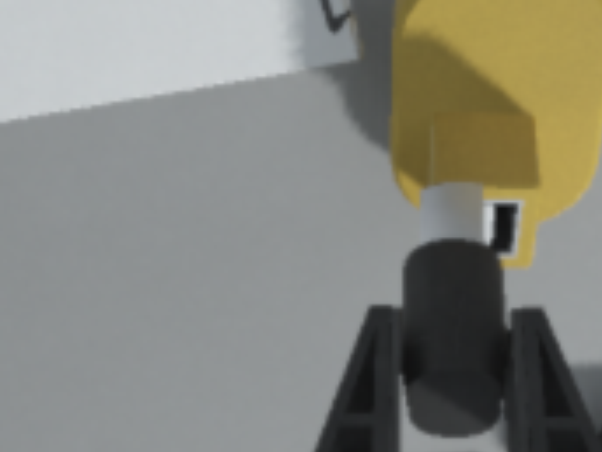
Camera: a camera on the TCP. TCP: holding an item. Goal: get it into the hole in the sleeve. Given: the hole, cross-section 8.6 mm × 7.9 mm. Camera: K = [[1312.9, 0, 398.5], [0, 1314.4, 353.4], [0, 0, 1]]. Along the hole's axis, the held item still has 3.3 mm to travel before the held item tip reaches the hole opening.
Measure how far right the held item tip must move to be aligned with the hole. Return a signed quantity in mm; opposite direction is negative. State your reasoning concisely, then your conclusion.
Tip at x=450, y=206, hole at x=483, y=228
Gap along the axis ≈ 3.3 mm
Pushed straight in, it lands at x=450, y=189
Its miss has a component of 31.9 px left
Scale that way ≈ 8.09 px/mm
Offset = 31.9 / 8.09 = 3.9 mm
=> 3.9
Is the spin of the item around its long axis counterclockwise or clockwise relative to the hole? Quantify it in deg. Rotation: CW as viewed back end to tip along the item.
Counterclockwise, 1°
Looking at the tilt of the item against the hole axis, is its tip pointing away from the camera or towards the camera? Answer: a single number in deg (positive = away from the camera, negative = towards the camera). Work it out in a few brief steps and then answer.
If it were straight, the item would be seen about 41° from end-on
It's seen about 42° from end-on
Its back end leans 42 - 41 = 1° away from the camera, so its tip points towards the camera
=> -1
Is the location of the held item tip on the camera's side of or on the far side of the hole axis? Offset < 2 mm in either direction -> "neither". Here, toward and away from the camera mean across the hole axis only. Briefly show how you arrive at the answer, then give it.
Tip at x=450, y=206, hole at x=483, y=228
Gap along the axis ≈ 3.3 mm
Pushed straight in, it lands at x=450, y=189
Its miss has a component of 41.0 px towards the camera
Scale that way ≈ 6.1 px/mm
Offset = 41.0 / 6.1 = 6.7 mm
=> Camera's side
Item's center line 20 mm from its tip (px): x=453, y=328
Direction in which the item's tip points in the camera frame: [0.01, -0.74, 0.67]
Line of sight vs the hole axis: 42°
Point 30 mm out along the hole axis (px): x=492, y=412
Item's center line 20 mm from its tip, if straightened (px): x=453, y=327
